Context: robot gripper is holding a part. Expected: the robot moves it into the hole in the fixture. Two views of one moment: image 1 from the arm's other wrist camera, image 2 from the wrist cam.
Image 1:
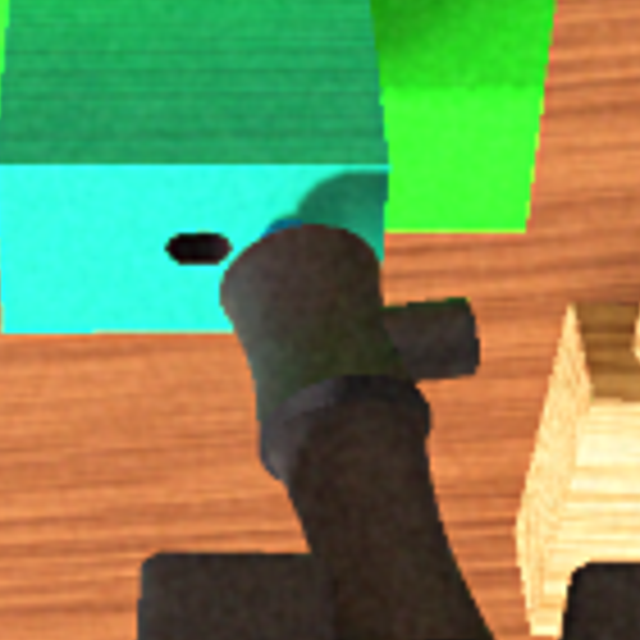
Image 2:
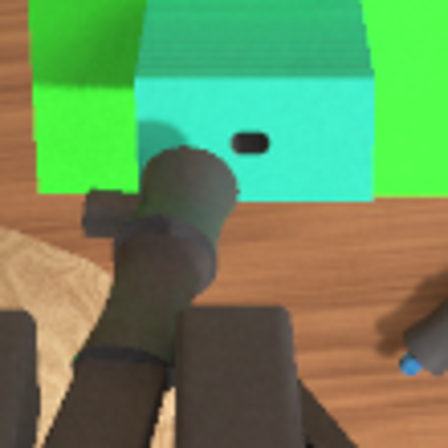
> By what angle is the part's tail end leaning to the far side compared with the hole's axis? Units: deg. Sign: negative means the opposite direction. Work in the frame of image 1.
0
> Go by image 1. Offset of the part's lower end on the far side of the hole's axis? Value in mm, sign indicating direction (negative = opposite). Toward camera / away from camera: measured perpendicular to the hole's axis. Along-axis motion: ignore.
-1.7
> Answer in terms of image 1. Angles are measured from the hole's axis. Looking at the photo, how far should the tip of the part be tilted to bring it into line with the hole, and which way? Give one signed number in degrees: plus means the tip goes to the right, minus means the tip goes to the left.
9°
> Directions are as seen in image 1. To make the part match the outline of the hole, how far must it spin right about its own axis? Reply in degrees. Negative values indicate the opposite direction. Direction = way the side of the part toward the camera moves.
0
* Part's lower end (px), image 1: [283, 229]
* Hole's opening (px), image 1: [198, 248]
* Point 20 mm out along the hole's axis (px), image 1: [203, 486]
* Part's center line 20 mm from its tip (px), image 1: [353, 460]
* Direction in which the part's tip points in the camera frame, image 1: [-0.17, -0.58, 0.80]
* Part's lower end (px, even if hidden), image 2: [199, 161]
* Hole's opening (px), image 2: [250, 143]
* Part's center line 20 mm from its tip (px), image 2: [160, 270]
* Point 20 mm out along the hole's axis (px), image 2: [250, 249]
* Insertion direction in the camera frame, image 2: [0.02, -0.32, 0.95]
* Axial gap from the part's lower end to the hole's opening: 0.4 mm
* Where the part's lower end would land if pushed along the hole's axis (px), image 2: [199, 160]
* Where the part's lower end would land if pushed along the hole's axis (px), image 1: [283, 225]
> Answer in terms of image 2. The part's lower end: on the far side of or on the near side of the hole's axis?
Far side
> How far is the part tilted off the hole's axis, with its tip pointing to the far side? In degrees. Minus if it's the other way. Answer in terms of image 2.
-1
